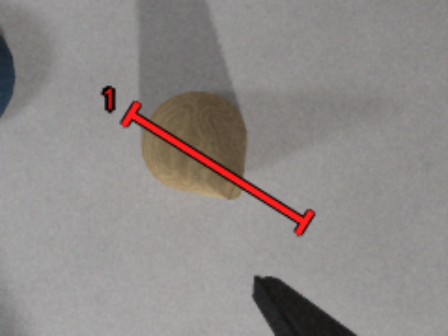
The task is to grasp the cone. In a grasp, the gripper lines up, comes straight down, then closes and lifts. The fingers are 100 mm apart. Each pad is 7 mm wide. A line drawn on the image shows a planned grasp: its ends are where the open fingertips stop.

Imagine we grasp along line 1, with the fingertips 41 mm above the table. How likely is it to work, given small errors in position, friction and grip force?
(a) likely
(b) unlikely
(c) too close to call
a
